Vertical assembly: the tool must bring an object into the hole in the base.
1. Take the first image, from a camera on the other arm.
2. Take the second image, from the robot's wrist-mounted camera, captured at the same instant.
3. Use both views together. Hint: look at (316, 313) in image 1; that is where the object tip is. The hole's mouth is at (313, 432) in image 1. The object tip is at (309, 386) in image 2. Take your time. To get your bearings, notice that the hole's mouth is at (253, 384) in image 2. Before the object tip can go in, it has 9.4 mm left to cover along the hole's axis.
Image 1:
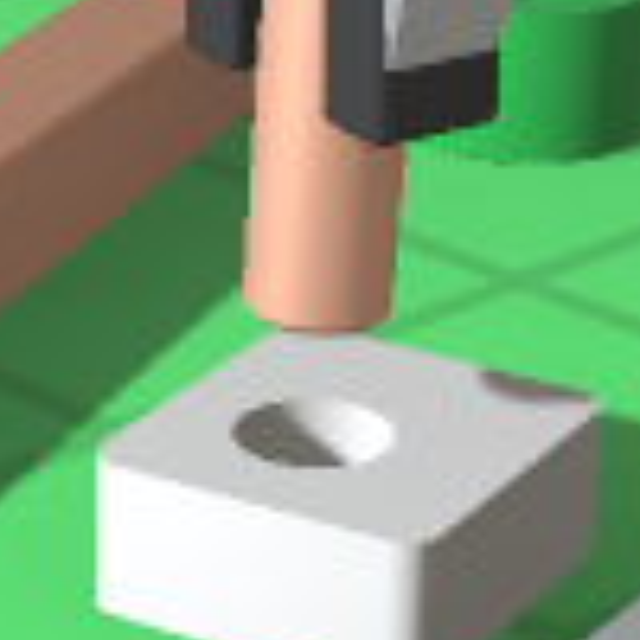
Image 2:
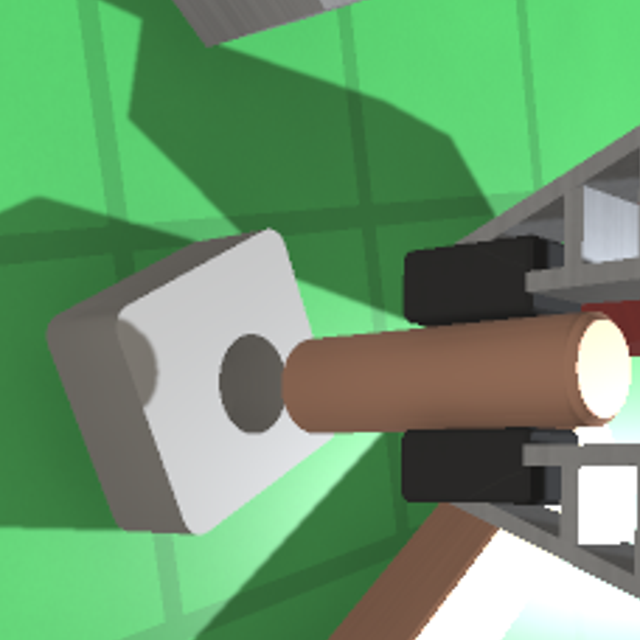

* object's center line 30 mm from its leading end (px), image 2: (527, 373)
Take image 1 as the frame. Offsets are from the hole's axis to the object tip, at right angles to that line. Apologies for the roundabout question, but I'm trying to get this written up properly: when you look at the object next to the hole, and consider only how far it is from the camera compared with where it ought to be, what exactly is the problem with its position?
It's too far from the camera
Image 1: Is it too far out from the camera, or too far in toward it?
Too far out from the camera, 0.9 mm.
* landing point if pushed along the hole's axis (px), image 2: (251, 390)
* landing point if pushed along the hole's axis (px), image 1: (313, 428)
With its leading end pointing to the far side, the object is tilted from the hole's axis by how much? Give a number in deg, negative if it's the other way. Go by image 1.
-2
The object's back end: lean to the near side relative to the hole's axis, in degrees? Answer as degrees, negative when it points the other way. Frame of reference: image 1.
-2
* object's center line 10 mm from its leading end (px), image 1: (326, 185)
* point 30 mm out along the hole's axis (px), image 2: (461, 371)
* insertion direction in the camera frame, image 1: [0.00, 0.89, 0.45]
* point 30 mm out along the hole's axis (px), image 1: (324, 50)
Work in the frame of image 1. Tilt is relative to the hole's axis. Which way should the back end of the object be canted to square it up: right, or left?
It should be canted left.
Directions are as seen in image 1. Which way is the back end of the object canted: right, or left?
It's canted right.
